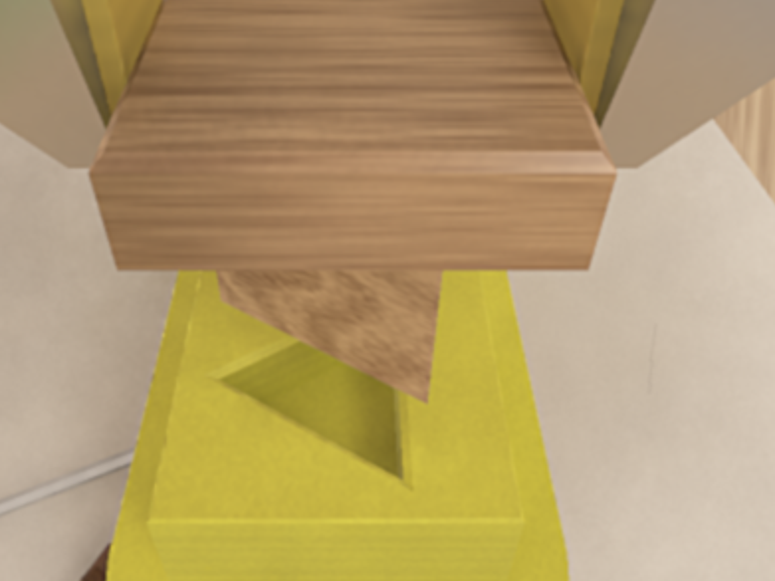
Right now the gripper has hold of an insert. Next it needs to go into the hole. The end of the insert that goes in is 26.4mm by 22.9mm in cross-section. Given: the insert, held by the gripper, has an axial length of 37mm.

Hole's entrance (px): (338, 374)
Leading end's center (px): (352, 304)
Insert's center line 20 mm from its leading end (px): (352, 175)
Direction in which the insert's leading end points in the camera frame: [0.00, 0.78, 0.62]
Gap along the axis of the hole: 19.6 mm
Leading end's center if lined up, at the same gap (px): (335, 279)
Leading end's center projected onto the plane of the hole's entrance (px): (353, 398)

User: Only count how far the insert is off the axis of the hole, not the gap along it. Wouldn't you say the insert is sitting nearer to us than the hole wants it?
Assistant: Yes

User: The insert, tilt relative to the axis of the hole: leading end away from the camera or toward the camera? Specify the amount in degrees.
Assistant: 0°
